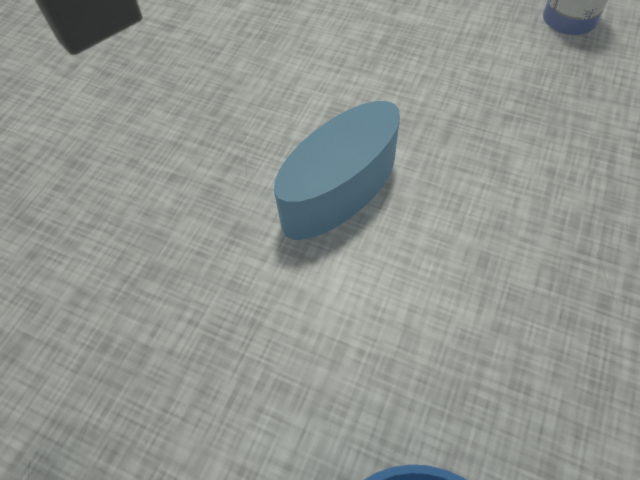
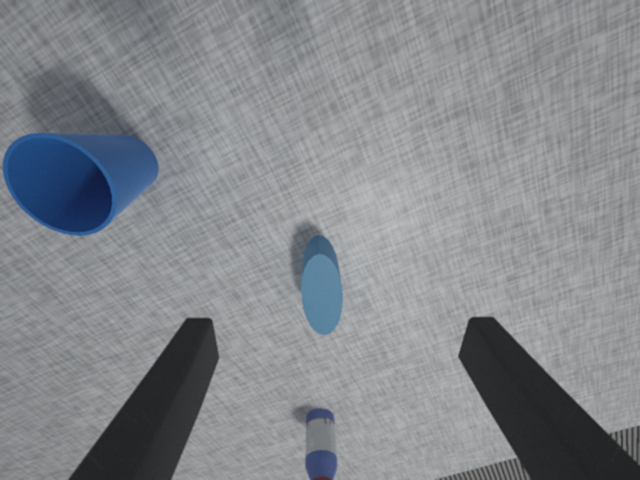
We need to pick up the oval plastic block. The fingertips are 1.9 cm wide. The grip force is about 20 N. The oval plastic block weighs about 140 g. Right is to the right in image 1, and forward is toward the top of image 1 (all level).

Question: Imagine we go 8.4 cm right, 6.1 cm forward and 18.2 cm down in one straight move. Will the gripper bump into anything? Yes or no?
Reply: No
